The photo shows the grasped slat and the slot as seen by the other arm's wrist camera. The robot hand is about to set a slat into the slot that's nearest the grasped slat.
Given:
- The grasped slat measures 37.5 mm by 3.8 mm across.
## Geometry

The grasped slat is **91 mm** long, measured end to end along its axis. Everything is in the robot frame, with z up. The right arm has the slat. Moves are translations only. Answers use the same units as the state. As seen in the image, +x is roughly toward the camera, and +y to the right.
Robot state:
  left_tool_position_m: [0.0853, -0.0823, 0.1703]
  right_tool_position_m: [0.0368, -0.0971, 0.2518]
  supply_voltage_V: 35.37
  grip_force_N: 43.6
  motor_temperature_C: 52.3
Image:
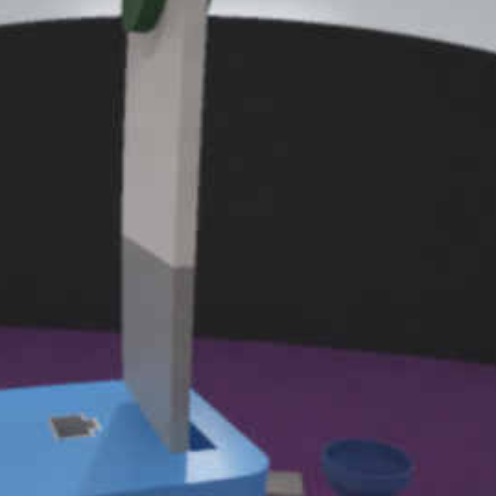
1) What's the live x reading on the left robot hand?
0.0853 m

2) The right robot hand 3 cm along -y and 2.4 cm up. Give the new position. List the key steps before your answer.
Now at [0.0368, -0.0971, 0.2518]
Move by [0.0000, -0.0300, 0.0240]
x: 0.0368 + 0.0000 = 0.0368
y: -0.0971 - 0.0300 = -0.1271
z: 0.2518 + 0.0240 = 0.2758
=> [0.0368, -0.1271, 0.2758]

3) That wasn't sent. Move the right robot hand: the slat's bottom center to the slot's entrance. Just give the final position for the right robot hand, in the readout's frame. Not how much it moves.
[0.0335, -0.0924, 0.2500]
